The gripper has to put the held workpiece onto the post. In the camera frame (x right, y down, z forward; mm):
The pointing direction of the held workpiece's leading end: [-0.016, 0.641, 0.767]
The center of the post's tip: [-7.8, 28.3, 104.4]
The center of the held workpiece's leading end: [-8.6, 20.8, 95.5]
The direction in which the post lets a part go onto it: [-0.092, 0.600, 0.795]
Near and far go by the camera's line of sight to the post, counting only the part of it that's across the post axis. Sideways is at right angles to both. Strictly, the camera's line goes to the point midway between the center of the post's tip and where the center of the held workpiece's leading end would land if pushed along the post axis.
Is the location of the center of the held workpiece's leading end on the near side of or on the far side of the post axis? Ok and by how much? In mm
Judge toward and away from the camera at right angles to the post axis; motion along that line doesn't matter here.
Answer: far side, 0.6 mm
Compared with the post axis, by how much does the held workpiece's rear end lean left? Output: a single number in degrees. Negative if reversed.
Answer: 4
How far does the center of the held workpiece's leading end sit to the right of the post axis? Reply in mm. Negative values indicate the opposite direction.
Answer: -1.8
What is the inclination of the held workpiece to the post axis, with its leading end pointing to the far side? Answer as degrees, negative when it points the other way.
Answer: -3
